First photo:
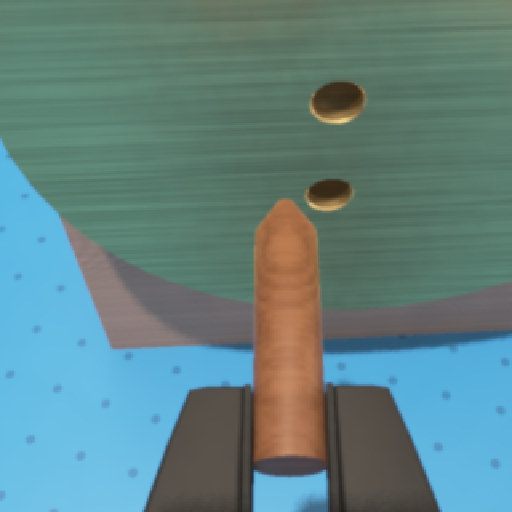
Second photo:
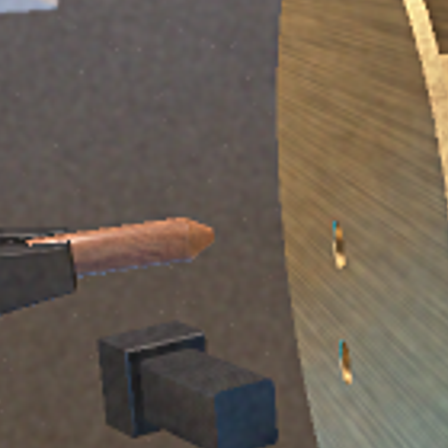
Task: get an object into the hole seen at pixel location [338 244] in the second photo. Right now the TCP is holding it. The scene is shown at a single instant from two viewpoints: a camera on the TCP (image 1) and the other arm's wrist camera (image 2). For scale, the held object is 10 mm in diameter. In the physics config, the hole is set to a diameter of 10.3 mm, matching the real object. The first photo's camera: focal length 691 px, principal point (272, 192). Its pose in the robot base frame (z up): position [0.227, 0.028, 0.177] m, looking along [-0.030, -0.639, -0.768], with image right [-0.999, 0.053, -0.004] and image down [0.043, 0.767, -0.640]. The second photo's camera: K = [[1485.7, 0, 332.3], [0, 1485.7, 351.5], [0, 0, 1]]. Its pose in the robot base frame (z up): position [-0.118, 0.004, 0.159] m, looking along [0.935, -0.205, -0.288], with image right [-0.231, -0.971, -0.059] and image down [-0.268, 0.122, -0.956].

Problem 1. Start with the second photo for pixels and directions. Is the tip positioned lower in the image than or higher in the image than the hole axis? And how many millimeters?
Higher, 5.3 mm

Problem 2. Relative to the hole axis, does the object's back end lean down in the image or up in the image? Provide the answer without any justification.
Down

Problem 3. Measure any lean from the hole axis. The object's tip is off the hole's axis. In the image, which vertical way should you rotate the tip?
Down

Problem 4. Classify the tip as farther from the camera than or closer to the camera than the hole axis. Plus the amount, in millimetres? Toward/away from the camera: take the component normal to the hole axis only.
Farther, 11.3 mm

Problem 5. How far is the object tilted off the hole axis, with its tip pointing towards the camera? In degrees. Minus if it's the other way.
3

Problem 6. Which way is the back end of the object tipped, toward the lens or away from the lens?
Away from the lens

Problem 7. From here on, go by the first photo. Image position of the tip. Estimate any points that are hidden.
(285, 204)

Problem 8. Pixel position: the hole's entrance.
(338, 102)

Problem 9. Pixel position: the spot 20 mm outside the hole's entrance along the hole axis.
(351, 180)

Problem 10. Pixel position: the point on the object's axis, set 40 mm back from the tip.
(289, 449)

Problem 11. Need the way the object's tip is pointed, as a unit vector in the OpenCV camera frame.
[0.00, -0.80, 0.60]

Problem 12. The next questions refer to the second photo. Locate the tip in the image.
(213, 234)

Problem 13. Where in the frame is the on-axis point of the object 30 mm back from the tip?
(84, 253)

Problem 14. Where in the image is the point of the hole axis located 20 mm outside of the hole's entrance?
(253, 253)

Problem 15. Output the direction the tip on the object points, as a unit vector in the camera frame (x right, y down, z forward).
[0.98, -0.16, 0.14]

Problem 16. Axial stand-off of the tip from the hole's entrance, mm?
27.0 mm

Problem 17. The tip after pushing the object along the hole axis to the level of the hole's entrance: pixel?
(325, 222)

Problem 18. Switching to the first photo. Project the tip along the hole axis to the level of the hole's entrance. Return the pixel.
(276, 94)

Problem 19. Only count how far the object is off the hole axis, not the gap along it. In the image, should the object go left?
No

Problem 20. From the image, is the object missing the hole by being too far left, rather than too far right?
Yes
